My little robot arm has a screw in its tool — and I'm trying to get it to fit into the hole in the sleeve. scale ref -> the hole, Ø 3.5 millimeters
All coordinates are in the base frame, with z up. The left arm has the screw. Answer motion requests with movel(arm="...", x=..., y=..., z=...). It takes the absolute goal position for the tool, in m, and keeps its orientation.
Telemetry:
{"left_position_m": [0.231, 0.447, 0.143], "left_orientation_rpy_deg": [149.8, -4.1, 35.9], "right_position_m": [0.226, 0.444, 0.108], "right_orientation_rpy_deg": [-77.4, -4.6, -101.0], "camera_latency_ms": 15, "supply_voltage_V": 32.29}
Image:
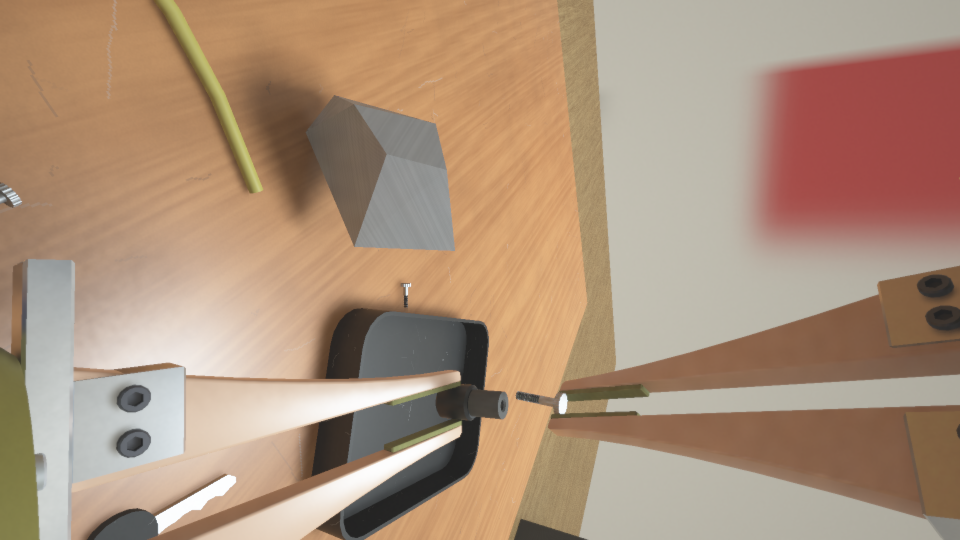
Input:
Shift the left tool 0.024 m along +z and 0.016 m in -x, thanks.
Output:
movel(arm="left", x=0.215, y=0.447, z=0.167)
